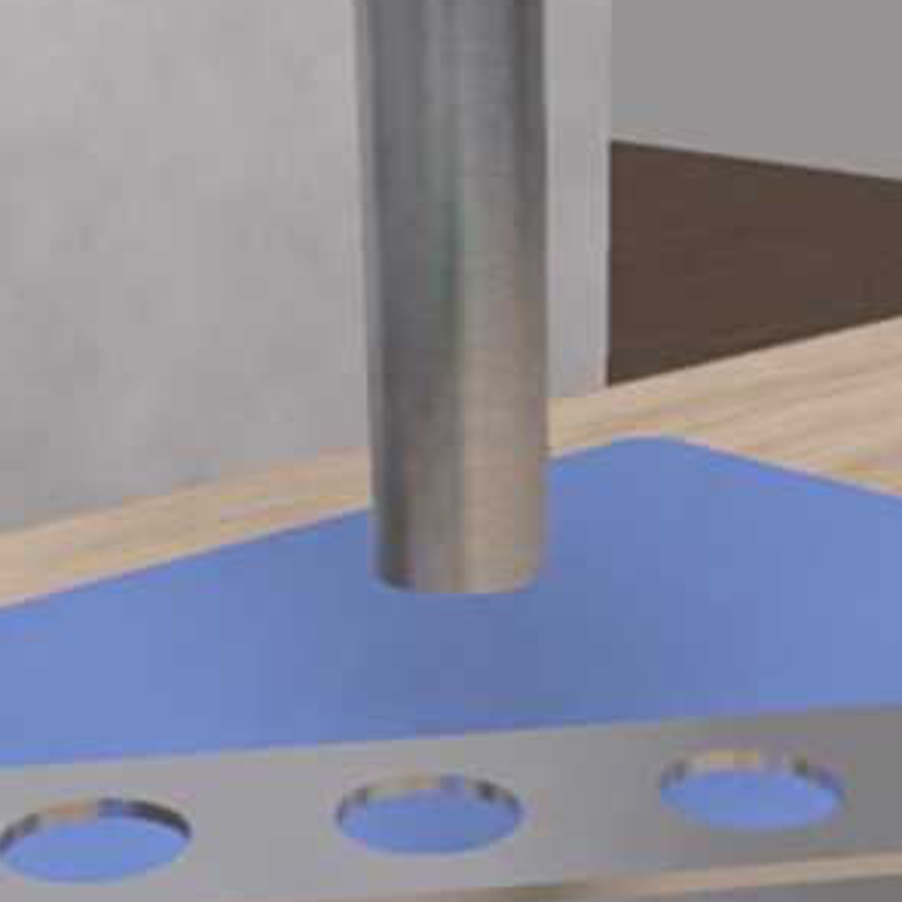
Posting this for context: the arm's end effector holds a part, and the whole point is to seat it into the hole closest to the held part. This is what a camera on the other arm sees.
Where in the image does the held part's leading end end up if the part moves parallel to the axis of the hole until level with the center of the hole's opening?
(464, 800)

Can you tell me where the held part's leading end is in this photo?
(461, 568)

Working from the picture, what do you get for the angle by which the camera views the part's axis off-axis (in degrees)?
73°

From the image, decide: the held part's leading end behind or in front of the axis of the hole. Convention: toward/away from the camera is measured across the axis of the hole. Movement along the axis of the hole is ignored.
Behind

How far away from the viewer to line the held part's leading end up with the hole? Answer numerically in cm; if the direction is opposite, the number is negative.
-0.32

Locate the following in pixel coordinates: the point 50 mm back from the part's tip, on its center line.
(450, 84)

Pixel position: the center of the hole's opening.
(429, 813)

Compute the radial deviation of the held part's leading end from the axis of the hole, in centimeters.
0.51 cm
